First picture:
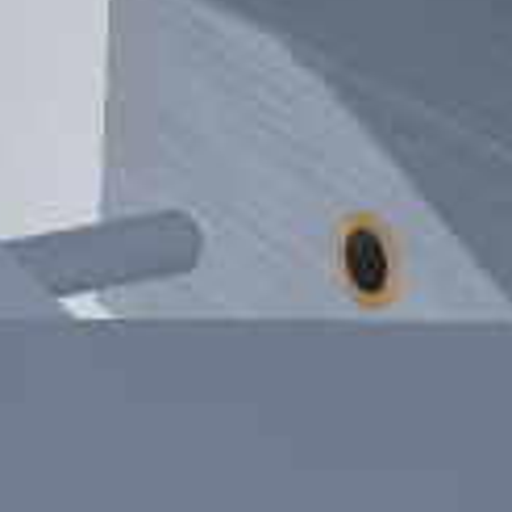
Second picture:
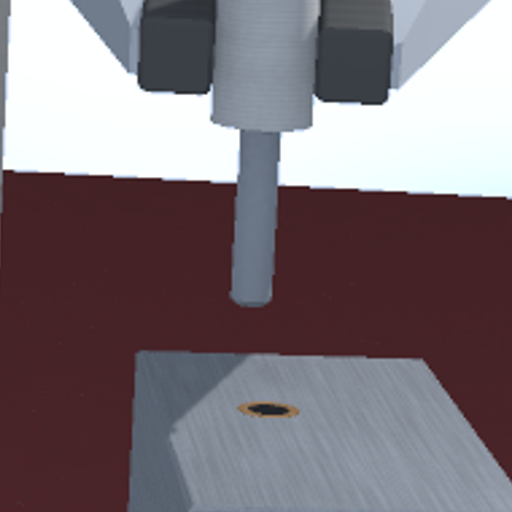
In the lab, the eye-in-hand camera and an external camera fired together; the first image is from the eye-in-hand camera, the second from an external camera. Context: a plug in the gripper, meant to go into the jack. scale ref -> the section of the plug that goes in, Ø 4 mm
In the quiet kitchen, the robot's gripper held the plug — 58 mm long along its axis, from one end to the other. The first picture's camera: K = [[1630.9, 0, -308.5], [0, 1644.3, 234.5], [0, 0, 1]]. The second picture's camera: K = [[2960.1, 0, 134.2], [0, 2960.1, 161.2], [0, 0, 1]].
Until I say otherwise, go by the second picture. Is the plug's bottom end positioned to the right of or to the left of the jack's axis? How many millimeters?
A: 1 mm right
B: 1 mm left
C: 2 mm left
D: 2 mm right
C
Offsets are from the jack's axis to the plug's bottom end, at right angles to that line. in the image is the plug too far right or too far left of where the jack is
too far left
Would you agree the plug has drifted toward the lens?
Yes
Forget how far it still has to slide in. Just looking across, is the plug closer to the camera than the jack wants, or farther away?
closer
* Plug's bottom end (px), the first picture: [189, 239]
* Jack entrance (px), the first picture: [366, 260]
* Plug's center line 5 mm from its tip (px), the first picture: [116, 253]
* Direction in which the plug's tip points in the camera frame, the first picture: [0.96, -0.17, 0.21]
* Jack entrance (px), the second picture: [268, 410]
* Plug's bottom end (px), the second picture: [250, 303]
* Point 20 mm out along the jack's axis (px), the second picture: [280, 213]
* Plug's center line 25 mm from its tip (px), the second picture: [265, 52]
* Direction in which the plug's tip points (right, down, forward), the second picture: [-0.05, 0.98, 0.17]
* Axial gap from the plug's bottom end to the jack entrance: 11 mm
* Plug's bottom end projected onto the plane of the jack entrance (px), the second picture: [244, 414]
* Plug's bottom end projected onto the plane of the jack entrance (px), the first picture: [350, 208]
